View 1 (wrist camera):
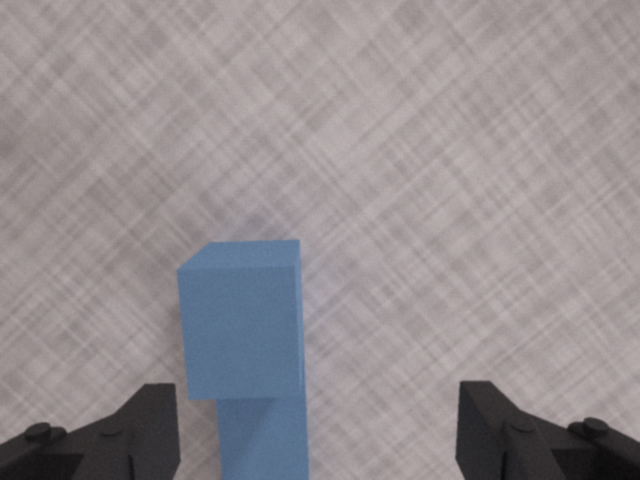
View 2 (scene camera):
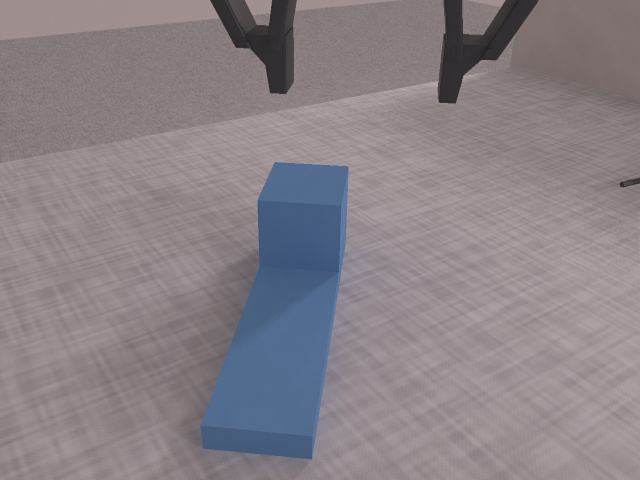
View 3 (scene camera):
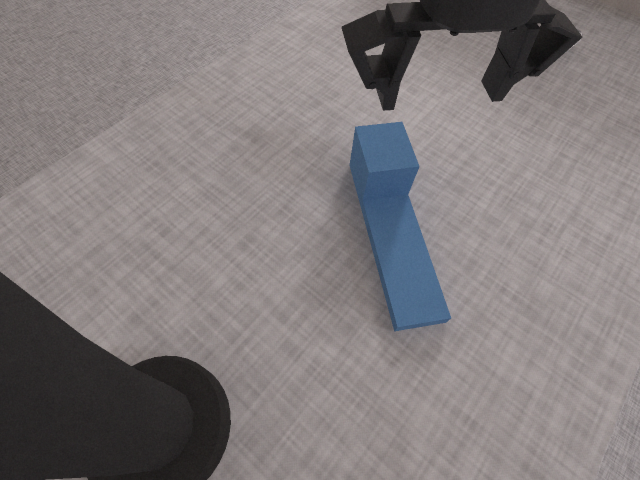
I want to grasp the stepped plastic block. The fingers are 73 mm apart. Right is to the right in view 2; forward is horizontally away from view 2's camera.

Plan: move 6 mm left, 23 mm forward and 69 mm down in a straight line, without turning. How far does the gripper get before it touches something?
About 56 mm
